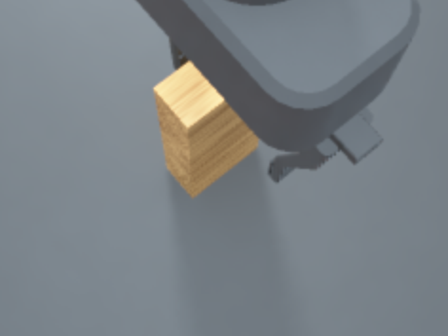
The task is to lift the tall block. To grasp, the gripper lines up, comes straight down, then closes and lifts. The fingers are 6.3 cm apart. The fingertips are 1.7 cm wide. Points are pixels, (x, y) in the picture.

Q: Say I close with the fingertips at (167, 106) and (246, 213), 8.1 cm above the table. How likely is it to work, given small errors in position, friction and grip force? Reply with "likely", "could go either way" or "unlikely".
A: could go either way
